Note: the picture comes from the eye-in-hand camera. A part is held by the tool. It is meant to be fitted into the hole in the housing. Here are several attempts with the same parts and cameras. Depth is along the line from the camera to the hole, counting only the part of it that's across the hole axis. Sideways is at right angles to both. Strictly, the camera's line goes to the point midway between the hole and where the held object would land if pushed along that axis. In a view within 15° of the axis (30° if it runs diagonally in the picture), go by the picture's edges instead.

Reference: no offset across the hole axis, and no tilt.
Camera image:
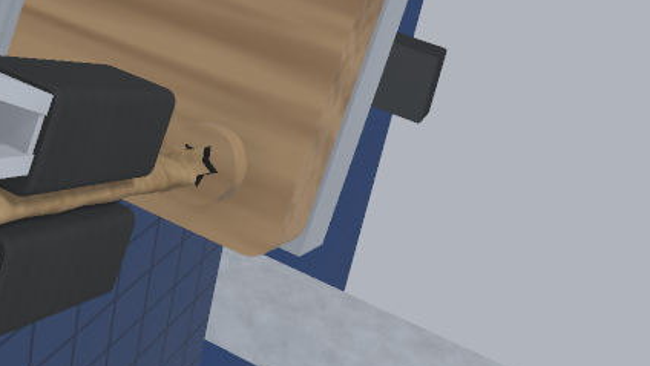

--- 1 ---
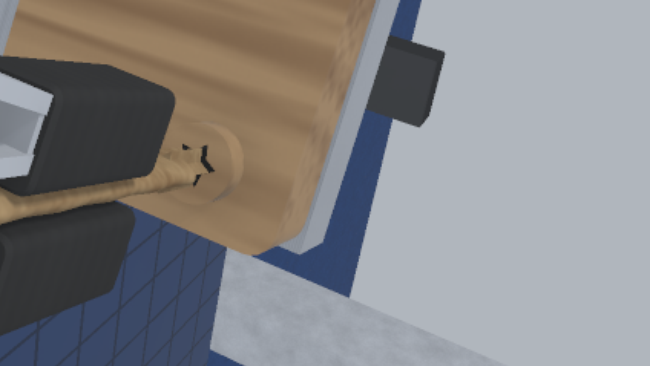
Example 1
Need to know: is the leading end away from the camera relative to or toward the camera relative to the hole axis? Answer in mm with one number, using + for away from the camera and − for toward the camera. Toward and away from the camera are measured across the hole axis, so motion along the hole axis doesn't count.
0

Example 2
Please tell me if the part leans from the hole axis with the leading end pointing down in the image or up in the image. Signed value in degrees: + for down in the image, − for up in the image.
0

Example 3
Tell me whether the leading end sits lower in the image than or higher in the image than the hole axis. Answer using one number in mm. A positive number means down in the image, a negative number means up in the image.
0

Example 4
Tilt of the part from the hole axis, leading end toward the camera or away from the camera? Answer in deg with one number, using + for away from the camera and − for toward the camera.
1

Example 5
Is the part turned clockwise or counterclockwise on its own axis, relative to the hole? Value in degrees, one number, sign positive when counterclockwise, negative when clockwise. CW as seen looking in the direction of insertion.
0

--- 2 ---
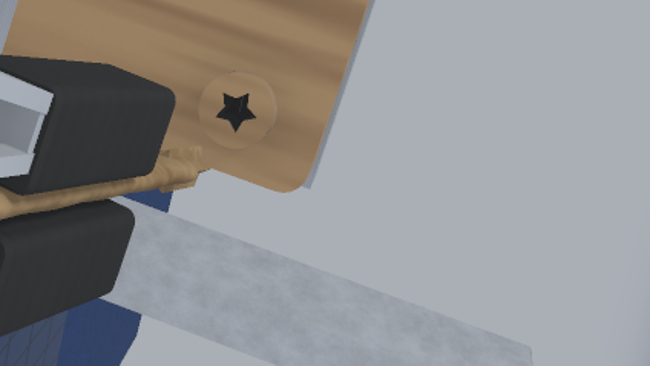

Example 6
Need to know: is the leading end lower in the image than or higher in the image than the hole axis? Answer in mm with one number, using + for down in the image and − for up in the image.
7

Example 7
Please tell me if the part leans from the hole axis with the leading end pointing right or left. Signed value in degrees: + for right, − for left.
13

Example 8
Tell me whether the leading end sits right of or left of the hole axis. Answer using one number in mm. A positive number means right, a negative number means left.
-5

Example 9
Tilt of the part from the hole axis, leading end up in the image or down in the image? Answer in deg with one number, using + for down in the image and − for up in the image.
5

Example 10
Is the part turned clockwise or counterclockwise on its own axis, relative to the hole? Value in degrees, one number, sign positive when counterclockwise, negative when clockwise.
10

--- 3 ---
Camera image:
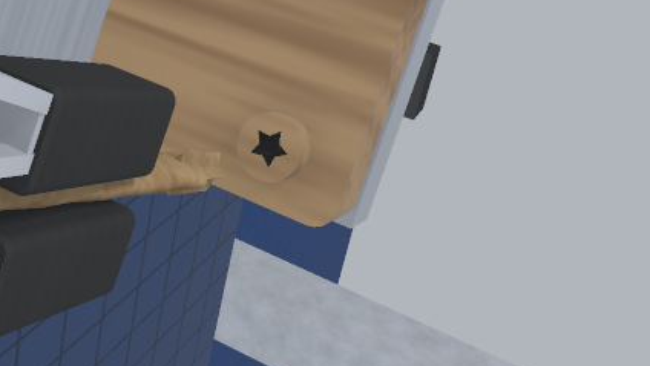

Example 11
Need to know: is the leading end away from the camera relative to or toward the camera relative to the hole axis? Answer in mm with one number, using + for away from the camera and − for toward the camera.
1

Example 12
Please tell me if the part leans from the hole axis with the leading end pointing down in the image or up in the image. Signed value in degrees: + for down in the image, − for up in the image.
3

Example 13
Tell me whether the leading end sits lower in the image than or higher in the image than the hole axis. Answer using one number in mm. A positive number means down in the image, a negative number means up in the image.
2

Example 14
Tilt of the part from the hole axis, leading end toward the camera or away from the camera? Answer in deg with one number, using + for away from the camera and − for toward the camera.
-7

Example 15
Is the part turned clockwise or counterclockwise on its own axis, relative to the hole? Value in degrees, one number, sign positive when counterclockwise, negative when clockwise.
-1

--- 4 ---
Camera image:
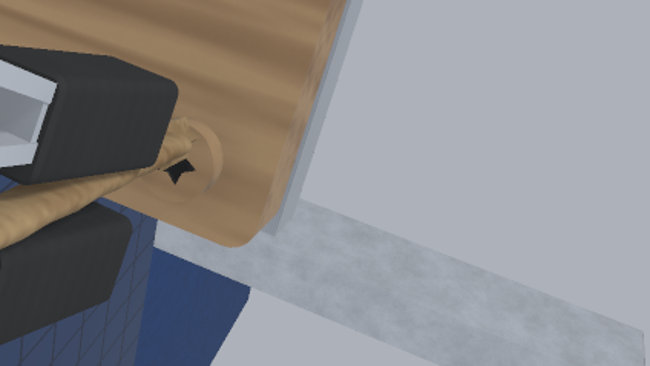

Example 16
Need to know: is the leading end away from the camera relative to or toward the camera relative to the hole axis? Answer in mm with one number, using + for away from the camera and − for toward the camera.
-3

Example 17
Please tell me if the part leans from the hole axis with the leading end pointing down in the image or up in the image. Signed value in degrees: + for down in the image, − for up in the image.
0

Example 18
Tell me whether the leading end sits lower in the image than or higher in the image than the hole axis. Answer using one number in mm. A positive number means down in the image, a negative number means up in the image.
-3

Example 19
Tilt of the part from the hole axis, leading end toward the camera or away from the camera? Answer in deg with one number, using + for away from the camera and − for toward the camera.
0

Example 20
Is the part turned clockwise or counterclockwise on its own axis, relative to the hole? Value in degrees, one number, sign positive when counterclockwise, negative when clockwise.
20

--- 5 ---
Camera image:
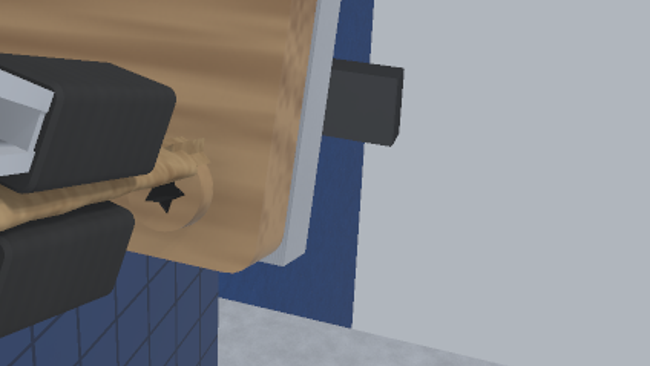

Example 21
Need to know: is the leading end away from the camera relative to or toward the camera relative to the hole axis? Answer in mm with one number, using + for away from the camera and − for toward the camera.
-6

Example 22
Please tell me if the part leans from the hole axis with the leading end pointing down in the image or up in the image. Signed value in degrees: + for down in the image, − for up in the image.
-2

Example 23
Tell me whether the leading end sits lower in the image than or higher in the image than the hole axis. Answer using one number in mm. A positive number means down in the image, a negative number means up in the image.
-4

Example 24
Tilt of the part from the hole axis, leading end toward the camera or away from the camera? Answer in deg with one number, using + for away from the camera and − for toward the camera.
-3

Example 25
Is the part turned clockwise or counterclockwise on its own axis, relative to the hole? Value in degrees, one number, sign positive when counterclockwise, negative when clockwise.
-12

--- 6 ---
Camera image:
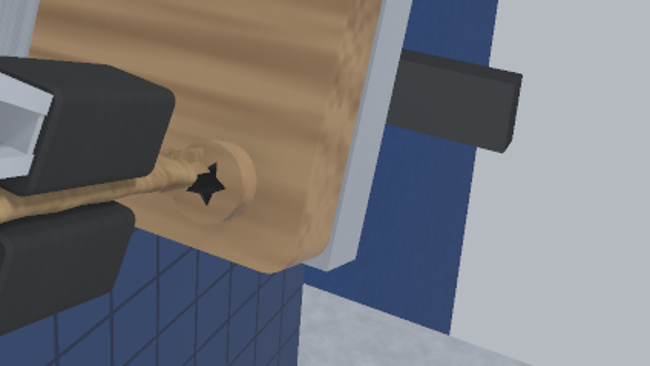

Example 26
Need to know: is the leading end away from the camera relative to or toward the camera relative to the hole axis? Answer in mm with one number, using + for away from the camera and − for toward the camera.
2

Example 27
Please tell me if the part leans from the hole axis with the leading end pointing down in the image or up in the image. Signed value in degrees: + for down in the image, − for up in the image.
-2

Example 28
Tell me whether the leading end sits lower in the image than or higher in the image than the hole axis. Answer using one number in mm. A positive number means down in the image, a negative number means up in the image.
-3

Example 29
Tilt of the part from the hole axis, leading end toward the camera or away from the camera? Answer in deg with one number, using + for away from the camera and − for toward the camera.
5

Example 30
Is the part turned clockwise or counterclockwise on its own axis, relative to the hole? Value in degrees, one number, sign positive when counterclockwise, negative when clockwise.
-5
